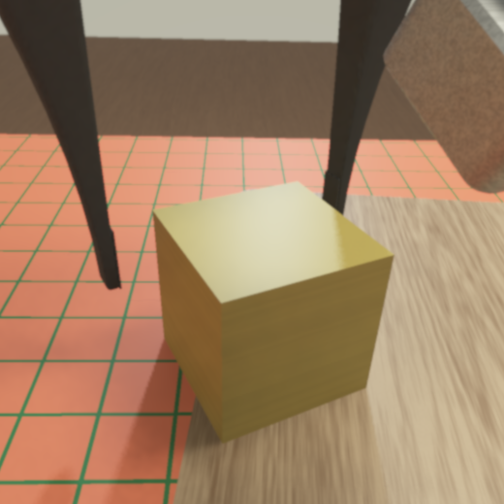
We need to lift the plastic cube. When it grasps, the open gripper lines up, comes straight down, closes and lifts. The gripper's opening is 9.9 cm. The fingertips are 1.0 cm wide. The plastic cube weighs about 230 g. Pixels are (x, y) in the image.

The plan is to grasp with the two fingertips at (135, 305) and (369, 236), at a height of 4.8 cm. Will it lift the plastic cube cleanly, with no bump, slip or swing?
Yes.
